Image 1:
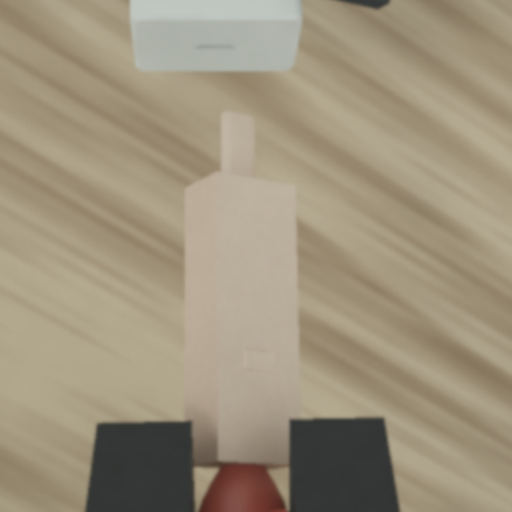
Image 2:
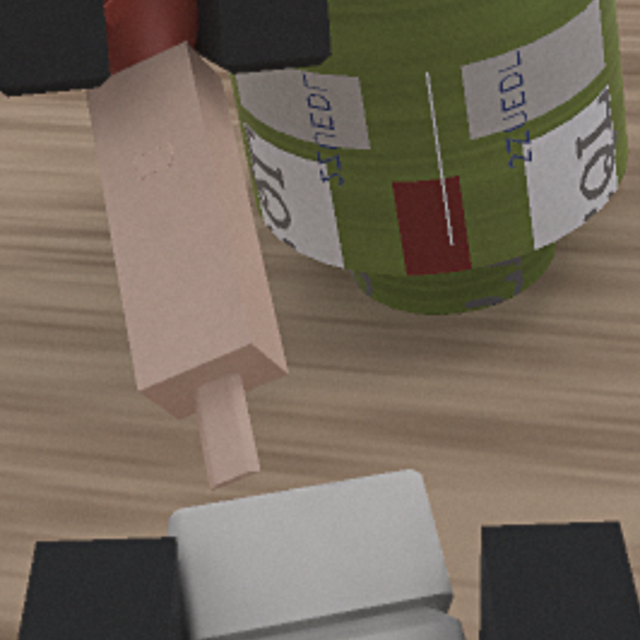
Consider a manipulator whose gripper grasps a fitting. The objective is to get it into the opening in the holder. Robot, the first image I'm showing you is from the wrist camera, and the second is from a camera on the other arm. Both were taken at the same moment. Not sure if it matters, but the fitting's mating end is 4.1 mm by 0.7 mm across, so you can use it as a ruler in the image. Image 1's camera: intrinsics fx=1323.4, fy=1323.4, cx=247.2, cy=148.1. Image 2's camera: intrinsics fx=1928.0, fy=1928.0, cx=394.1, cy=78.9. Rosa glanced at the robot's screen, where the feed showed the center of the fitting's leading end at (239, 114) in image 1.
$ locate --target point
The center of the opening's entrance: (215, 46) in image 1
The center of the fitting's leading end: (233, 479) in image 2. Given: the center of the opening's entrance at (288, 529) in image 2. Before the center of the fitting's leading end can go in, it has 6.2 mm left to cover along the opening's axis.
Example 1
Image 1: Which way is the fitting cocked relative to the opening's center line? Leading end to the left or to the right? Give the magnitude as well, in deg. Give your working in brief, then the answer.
Leading end at (239, 114)
30 mm back along its center line: (242, 396)
If it were straight, that would be at (244, 395)
The difference has a component of 2.5 px to the left
At about 10.03 px/mm, that's 2.5 / 10.03 = 0.2 mm
Its tail end leans asin(0.2 / 30) = 0° that way
Answer: 0°
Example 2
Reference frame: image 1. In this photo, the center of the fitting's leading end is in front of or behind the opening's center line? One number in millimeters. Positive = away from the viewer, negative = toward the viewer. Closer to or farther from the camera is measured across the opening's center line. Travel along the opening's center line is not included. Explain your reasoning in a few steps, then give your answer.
Image 1: leading end at (239, 114), opening at (215, 46)
Image 2: leading end at (233, 479), opening at (288, 529)
Let g be the gap along the axis, d the offset away from image 1's camera, and s the offset to the right in image 1
s ≈ 2.4 mm
In image 1 it looks 7.3 mm out along the axis: 0.91 g + 0.41 d = 7.3
In image 2 it looks 4.4 mm out along the axis: 0.93 g - 0.37 d + 0.07 s = 4.4
Solving: g = 6.2 mm, d = 4.1 mm
Answer: 4.1
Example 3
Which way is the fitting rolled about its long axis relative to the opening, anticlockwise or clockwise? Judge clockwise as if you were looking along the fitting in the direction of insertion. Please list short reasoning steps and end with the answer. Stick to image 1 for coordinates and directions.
Across its leading end, its midline runs from (223, 111) to (255, 117)
Matched to the opening, that would run from (220, 114) to (258, 114)
So it's rolled about 30° clockwise
Answer: clockwise
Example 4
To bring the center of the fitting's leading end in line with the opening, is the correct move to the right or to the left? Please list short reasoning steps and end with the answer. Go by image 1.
Leading end at (239, 114), opening at (215, 46)
Gap along the axis ≈ 6.2 mm
Pushed straight in, it lands at (238, 61)
Its miss has a component of 22.3 px to the right
Scale that way ≈ 9.33 px/mm
Offset = 22.3 / 9.33 = 2.4 mm
Answer: left
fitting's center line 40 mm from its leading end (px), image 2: (147, 53)
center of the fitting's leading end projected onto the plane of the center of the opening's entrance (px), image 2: (250, 558)
